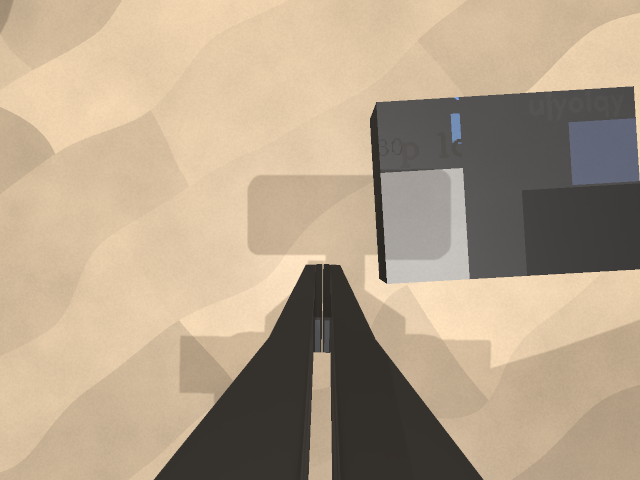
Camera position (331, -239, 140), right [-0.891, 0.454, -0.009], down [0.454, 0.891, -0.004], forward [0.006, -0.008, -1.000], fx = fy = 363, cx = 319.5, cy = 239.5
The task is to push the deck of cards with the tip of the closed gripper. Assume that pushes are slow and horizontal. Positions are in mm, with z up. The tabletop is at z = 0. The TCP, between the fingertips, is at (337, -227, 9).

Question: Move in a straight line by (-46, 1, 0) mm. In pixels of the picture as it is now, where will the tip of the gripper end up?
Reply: (437, 223)

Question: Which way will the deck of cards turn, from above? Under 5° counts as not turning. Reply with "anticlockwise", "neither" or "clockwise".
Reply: neither
